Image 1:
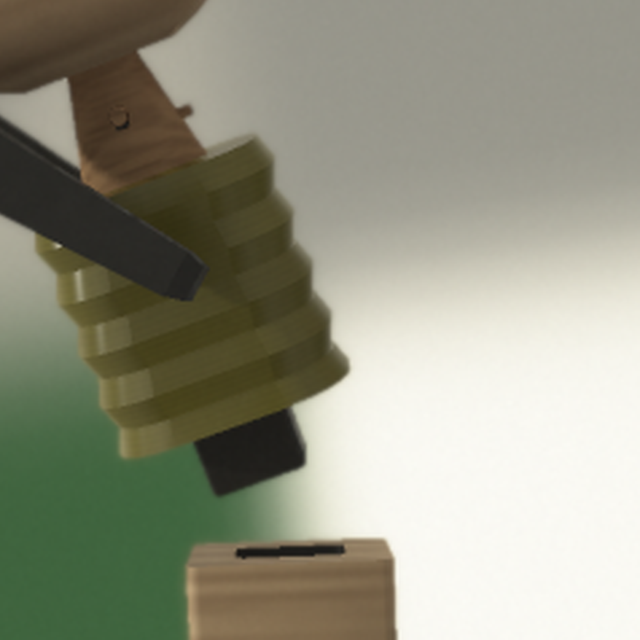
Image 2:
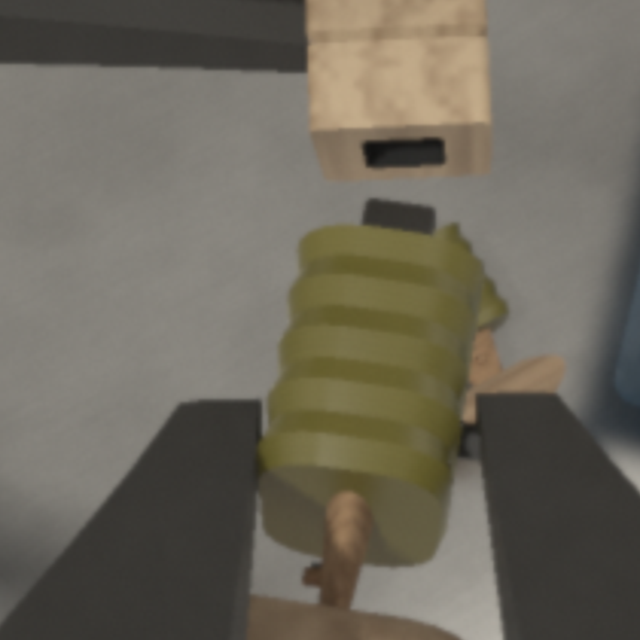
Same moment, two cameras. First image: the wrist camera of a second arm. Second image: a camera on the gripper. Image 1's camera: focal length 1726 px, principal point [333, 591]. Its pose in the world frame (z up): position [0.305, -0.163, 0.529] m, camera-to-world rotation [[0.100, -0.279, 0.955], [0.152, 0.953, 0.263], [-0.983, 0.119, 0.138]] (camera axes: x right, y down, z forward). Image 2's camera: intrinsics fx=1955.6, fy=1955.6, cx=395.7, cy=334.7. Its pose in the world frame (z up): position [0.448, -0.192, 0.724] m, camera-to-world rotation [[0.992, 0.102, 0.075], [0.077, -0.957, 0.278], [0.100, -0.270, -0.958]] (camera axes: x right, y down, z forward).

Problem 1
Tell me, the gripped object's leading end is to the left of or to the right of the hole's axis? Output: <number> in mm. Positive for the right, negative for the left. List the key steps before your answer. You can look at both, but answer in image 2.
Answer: Leading end at [399, 226], hole at [404, 153]
Gap along the axis ≈ 7.5 mm
Pushed straight in, it lands at [397, 147]
Its miss has a component of 7.1 px to the left
Scale that way ≈ 10.85 px/mm
Offset = 7.1 / 10.85 = 0.7 mm
So: -0.7
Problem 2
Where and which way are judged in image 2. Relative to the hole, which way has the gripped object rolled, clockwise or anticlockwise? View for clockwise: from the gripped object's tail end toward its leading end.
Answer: clockwise
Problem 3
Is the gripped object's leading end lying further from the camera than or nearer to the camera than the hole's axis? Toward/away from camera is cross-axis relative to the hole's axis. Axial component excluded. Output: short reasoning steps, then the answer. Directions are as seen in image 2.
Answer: Image 2: leading end at [399, 226], hole at [404, 153]
Image 1: leading end at [262, 473], hole at [290, 551]
Let g be the gap along the axis, d the offset away from image 2's camera, and s the offset to the right in image 2
s ≈ -0.7 mm
In image 2 it looks 6.6 mm out along the axis: 0.97 g + 0.26 d = 6.6
In image 1 it looks -2.3 mm across the axis (right is positive): 1.0 d + 0.03 s = -2.3
Solving: g = 7.4 mm, d = -2.3 mm
So: nearer
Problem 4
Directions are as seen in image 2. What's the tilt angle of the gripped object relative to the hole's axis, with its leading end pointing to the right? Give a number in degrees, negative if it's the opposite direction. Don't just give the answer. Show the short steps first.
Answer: Leading end at [399, 226]
30 mm back along its center line: [347, 531]
If it were straight, that would be at [411, 558]
The difference has a component of 61.6 px to the left
At about 11.6 px/mm, that's 61.6 / 11.6 = 5.3 mm
Its tail end leans asin(5.3 / 30) = 10° that way, so its leading end points to the right
So: +10
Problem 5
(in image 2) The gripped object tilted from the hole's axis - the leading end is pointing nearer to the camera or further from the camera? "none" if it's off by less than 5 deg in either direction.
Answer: further
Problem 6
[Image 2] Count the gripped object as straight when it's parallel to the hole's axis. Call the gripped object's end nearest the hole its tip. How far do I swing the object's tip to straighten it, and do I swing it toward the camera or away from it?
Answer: 18°, toward the camera
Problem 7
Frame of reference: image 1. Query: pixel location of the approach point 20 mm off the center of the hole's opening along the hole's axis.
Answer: [281, 337]
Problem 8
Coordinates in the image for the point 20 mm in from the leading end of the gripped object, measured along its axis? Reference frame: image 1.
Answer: [183, 271]
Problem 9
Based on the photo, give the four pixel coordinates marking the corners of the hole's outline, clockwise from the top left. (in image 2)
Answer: [359, 140], [444, 136], [446, 165], [366, 169]
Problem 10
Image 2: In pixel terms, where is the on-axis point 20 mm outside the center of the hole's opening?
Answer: [412, 366]
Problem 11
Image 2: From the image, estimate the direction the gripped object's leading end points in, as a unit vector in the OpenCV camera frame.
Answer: [0.15, -0.88, 0.46]
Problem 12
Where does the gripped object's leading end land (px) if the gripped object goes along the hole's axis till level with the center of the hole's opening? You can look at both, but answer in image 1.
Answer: [265, 553]
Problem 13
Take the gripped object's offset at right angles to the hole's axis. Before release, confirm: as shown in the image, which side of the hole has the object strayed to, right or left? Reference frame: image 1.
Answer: Left
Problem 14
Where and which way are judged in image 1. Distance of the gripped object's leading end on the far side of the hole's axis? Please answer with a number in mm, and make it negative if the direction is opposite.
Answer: -0.6
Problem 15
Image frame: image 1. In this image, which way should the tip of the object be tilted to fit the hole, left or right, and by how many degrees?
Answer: Left, 18 degrees
